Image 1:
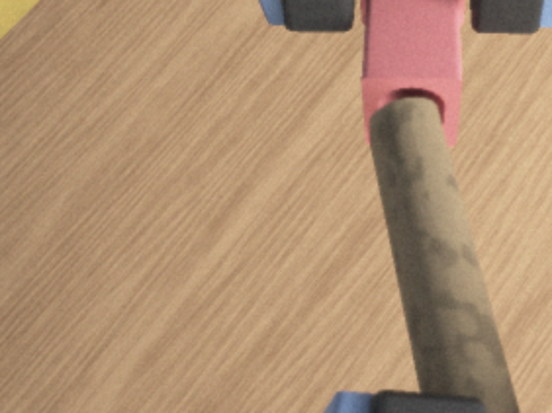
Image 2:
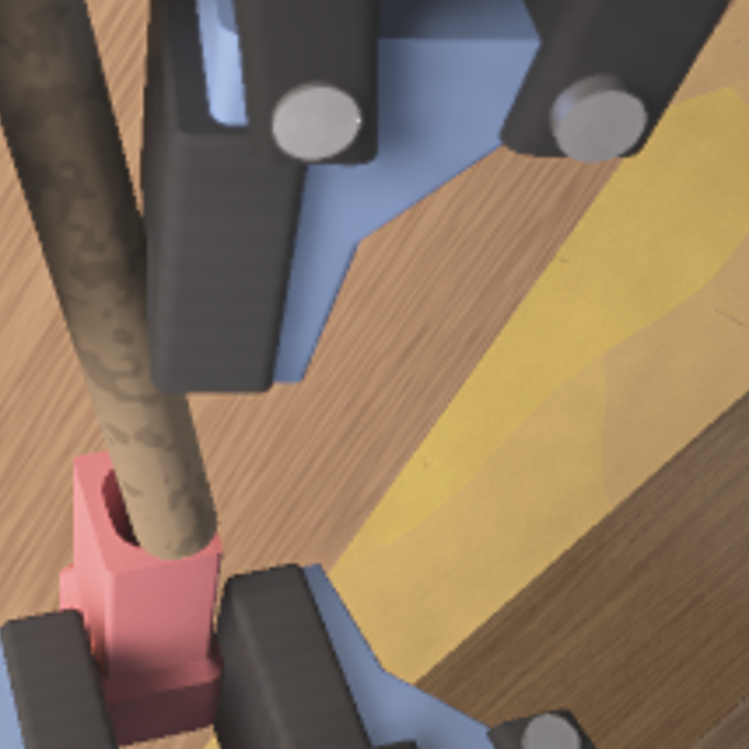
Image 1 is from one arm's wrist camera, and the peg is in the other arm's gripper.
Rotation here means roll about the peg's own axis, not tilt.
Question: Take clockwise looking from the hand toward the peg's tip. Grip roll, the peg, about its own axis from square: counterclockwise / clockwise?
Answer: counterclockwise
